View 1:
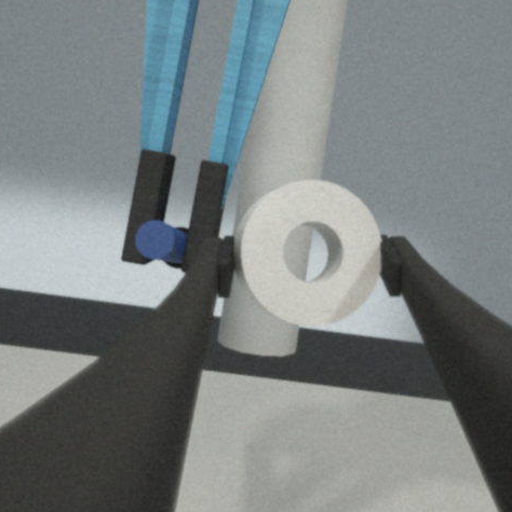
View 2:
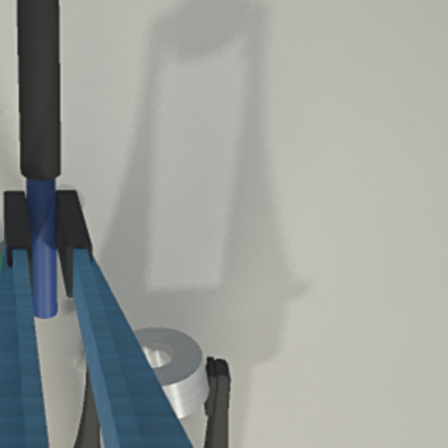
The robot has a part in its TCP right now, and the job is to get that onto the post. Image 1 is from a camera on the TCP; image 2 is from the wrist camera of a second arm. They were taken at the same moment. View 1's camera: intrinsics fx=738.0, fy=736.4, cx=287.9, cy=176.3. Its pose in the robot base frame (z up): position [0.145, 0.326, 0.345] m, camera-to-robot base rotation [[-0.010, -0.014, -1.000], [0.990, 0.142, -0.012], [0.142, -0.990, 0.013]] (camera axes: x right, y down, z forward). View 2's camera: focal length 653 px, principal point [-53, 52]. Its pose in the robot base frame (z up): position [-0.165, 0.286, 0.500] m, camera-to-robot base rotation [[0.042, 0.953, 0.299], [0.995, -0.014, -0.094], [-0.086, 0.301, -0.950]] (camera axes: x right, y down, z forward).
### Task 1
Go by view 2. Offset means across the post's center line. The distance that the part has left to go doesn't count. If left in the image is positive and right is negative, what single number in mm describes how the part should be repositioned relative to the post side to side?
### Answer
+33.2 mm
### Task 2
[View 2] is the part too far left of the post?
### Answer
no
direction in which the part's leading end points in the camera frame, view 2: [-0.24, -0.96, -0.13]
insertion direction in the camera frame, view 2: [-0.04, -0.98, -0.17]
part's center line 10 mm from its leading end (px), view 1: [311, 252]
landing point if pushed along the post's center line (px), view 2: [153, 313]
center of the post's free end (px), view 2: [43, 310]
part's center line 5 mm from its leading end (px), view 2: [155, 369]
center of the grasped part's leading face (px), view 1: [299, 253]
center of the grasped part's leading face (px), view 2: [152, 354]
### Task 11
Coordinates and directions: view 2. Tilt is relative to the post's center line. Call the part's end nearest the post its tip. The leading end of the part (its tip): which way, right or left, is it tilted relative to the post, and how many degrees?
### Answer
Left, 12°
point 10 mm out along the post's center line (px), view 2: [43, 339]
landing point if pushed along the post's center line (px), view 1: [297, 255]
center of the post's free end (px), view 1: [154, 239]
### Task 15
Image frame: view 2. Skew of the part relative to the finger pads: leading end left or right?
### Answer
left
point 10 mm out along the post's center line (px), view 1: [147, 237]
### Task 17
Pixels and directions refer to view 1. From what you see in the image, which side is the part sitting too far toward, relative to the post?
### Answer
The right
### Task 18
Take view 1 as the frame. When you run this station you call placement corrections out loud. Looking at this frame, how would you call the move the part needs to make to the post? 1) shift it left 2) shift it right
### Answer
1
